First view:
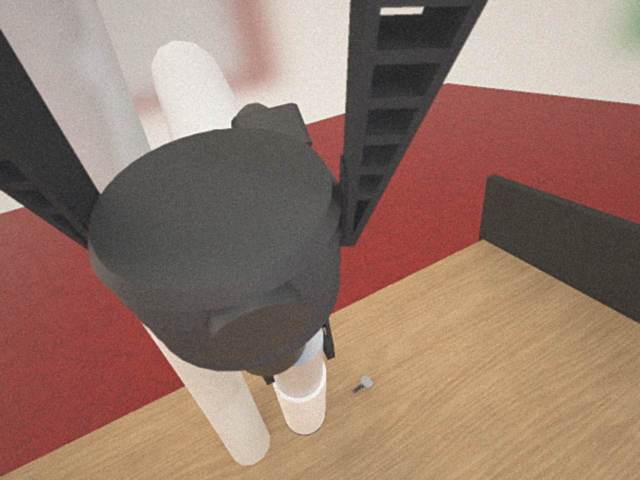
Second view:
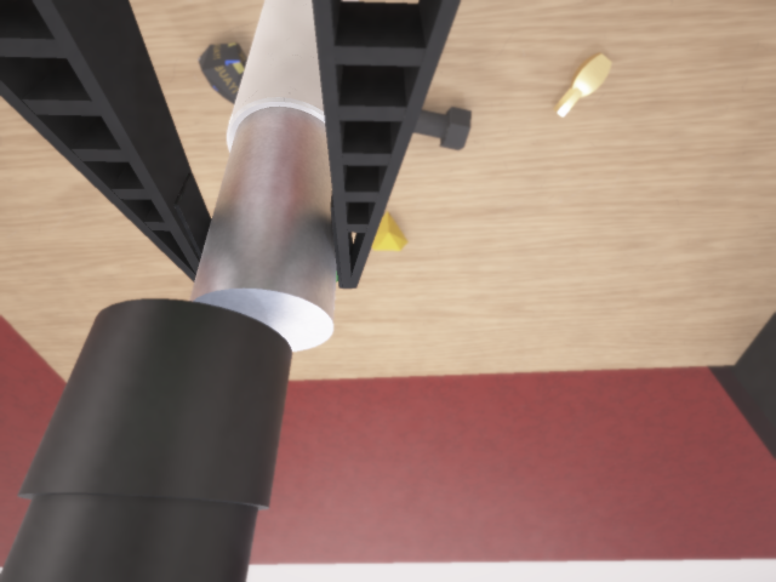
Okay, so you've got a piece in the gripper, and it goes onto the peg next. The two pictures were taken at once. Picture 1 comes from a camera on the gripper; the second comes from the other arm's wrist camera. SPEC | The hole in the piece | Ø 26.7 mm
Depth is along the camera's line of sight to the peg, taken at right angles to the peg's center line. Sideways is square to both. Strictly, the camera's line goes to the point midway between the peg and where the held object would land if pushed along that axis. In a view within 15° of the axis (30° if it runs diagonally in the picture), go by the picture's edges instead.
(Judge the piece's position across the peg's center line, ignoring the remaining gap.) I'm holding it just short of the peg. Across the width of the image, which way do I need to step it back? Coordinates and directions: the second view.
To the right.
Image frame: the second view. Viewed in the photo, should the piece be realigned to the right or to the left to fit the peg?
Right
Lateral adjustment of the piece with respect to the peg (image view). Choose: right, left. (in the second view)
Right
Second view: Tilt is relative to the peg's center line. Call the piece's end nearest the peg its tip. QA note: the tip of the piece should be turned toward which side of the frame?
Left
